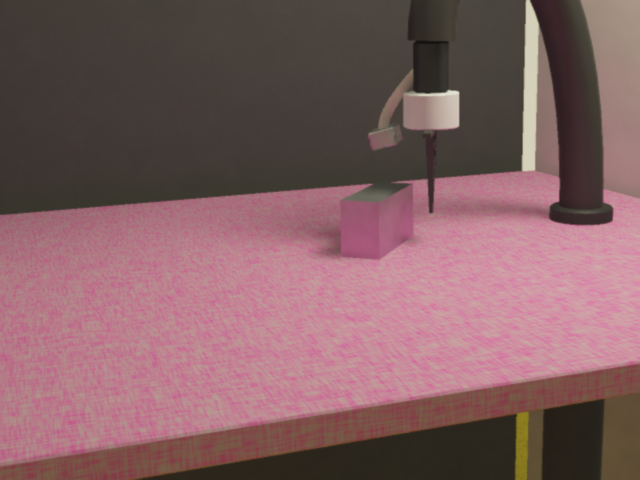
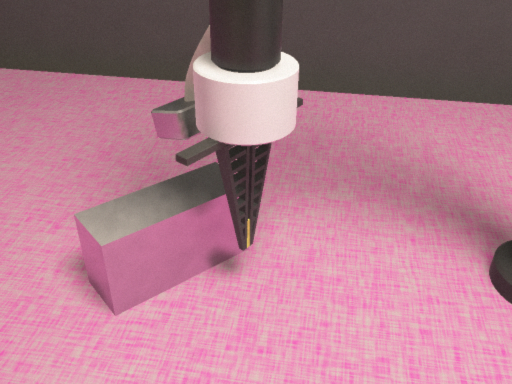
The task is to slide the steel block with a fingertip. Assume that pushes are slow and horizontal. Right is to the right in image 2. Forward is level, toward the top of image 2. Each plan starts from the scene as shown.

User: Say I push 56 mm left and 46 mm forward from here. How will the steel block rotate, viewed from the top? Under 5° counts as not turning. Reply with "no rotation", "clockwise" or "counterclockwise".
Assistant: counterclockwise

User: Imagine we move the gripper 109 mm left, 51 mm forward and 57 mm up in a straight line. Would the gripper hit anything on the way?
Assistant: Yes.

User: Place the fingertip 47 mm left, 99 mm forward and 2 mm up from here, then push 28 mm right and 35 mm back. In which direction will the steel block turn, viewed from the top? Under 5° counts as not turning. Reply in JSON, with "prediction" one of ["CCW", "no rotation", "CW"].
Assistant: {"prediction": "CW"}

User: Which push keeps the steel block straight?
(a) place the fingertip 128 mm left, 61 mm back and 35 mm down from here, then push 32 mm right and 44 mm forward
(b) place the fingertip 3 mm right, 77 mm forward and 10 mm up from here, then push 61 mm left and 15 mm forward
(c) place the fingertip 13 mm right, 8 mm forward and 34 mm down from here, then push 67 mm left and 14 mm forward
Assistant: (a)

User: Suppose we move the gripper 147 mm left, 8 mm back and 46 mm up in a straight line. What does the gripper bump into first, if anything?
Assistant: The steel block

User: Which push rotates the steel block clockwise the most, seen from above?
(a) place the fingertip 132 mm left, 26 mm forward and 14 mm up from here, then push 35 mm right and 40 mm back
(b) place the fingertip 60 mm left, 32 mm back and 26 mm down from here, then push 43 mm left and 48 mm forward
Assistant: (b)

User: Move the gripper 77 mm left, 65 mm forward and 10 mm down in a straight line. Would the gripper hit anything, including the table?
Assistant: Yes.

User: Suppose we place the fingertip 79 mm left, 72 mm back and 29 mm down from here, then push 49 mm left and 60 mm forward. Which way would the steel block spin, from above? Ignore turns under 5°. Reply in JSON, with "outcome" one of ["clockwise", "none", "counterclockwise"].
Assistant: {"outcome": "clockwise"}

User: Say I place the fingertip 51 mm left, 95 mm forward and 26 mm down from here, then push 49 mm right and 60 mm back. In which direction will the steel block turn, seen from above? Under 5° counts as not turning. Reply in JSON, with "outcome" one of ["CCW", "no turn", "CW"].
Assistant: {"outcome": "CW"}

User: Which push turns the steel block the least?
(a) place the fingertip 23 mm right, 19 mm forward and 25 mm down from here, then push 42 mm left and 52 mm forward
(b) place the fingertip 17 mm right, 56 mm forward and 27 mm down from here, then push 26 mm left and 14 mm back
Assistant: (b)
